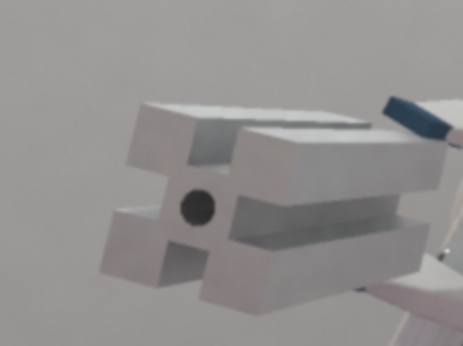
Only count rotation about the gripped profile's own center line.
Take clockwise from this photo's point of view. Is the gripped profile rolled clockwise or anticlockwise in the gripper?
Anticlockwise
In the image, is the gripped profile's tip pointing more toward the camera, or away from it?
Toward
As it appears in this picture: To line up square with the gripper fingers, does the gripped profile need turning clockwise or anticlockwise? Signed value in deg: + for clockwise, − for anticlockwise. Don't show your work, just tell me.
+16
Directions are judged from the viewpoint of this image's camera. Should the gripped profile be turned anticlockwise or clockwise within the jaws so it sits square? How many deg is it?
16 deg clockwise
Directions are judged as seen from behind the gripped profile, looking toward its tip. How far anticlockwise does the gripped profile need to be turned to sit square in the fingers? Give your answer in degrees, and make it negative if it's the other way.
+16
